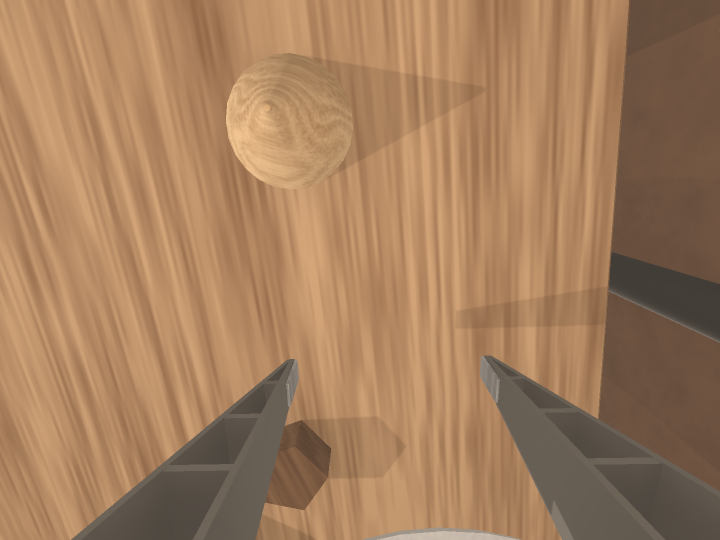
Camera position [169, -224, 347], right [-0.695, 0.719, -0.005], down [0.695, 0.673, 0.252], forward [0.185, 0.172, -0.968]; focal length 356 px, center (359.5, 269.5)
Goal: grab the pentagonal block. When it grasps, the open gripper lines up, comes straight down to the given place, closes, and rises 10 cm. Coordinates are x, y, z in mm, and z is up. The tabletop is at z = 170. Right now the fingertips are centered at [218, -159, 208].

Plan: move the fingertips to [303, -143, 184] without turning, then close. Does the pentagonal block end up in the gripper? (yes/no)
yes
